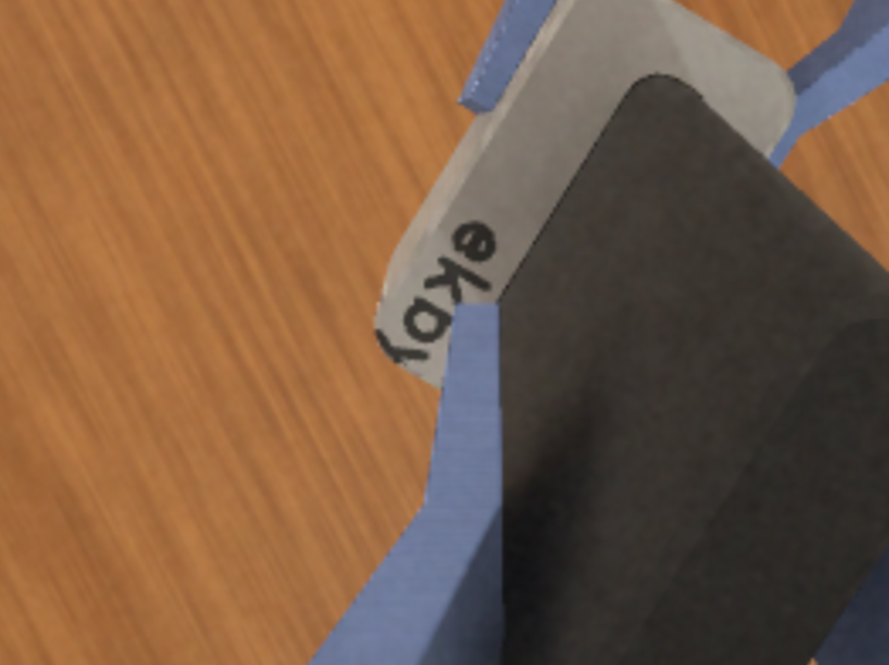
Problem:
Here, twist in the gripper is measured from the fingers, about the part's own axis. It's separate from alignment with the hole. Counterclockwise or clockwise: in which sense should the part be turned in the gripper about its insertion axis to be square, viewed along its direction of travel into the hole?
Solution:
Counterclockwise
